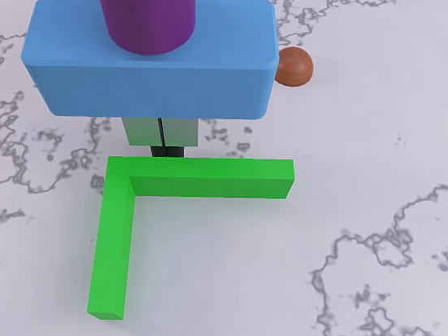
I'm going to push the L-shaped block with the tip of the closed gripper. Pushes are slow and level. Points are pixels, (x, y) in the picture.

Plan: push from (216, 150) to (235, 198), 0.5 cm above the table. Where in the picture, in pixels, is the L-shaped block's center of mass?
(166, 205)

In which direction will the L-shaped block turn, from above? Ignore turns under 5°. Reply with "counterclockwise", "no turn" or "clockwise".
clockwise
